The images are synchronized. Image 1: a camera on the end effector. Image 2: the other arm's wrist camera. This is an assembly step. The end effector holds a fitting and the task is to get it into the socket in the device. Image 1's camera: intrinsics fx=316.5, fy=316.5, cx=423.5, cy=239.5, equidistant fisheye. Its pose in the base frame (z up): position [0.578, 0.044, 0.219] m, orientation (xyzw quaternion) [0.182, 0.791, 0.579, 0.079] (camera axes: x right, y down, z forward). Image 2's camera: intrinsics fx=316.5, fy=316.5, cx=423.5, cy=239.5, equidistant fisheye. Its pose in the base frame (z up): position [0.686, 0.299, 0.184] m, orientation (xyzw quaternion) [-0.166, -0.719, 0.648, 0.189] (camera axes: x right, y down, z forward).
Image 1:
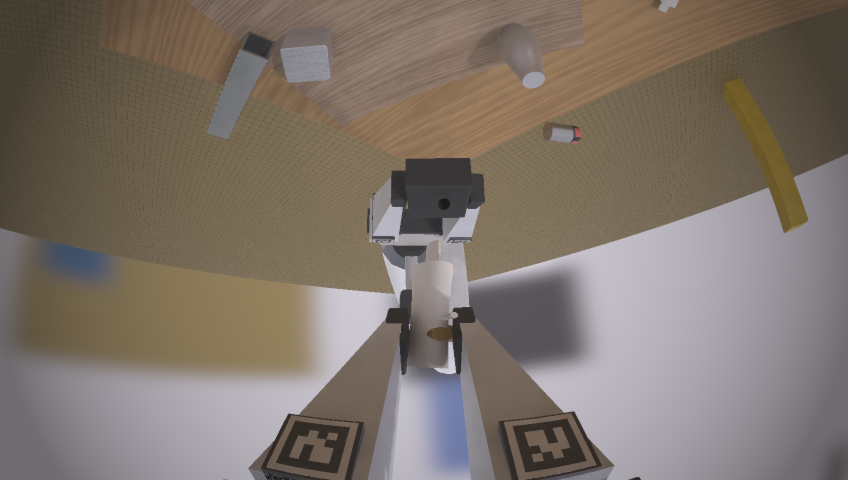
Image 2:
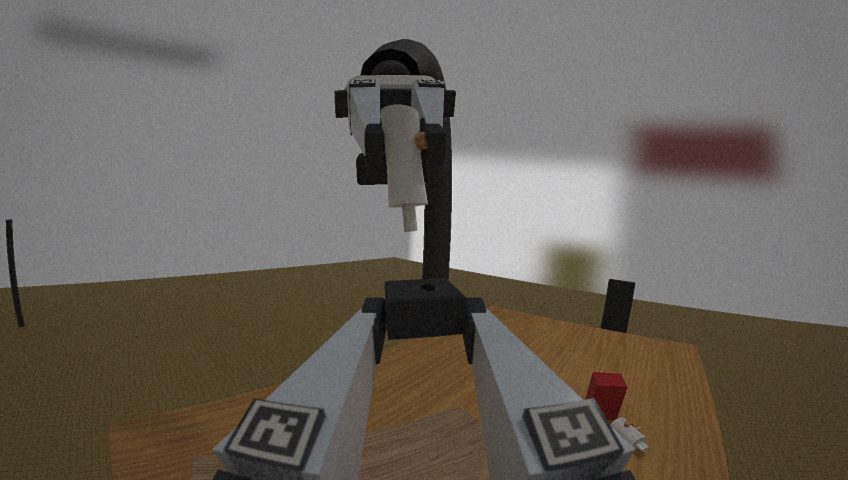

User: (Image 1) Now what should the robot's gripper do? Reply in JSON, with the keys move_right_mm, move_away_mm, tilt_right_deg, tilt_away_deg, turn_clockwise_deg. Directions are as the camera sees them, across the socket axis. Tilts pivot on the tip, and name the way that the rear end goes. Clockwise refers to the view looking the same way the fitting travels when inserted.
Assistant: {"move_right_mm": 5.4, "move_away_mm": 8.0, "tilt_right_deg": 4, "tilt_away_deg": 3, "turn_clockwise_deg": -25}

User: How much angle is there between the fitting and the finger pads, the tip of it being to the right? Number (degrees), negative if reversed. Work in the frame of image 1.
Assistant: 4

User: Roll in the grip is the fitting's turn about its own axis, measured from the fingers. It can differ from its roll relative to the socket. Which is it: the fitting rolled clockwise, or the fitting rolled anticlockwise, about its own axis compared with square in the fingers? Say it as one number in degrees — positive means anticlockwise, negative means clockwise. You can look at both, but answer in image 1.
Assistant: -26
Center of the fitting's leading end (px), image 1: [433, 244]
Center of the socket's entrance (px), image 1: [444, 204]
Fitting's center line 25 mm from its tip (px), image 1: [430, 297]
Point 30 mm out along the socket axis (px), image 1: [445, 262]
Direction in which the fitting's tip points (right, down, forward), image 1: [0.06, -0.92, 0.38]
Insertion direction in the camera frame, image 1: [0.00, -0.94, 0.34]
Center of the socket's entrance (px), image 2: [427, 287]
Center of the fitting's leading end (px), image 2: [411, 231]
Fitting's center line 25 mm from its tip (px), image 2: [405, 175]
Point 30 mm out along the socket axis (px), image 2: [426, 216]
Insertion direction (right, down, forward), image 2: [0.03, 1.00, 0.08]
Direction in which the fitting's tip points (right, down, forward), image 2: [0.10, 0.99, 0.04]
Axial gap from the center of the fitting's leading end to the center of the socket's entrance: 23.7 mm
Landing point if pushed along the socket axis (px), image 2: [412, 283]
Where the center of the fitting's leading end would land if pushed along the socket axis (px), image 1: [432, 197]

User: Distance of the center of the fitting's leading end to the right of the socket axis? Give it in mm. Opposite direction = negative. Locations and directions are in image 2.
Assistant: -6.6

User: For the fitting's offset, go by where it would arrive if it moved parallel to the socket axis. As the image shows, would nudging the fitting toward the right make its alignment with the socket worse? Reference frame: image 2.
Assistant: No
